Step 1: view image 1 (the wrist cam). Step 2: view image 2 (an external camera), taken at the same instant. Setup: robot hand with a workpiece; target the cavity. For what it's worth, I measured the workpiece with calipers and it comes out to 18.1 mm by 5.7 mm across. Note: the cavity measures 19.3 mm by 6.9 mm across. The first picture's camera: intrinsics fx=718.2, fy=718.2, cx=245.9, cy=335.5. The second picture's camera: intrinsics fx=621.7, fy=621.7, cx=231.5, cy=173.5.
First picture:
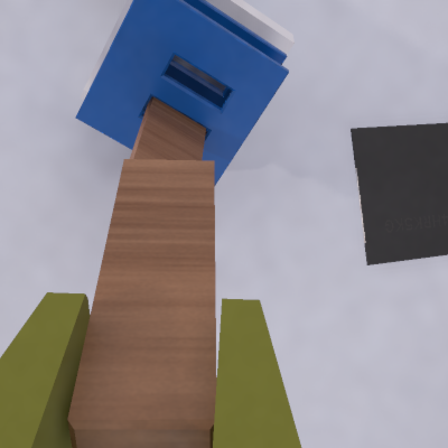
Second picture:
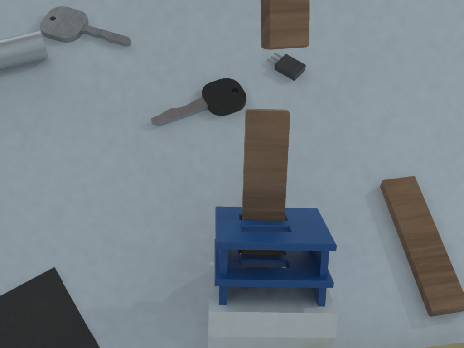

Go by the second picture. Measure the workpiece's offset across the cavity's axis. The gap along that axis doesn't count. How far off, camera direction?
4 mm too close to the camera.
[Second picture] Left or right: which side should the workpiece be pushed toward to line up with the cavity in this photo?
left
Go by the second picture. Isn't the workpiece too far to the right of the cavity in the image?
Yes
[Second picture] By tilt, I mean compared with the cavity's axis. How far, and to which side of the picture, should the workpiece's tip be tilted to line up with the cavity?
3° to the left
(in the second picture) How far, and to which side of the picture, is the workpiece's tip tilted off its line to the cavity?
3° to the right
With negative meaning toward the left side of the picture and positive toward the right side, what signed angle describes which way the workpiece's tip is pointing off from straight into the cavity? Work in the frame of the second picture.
+3°
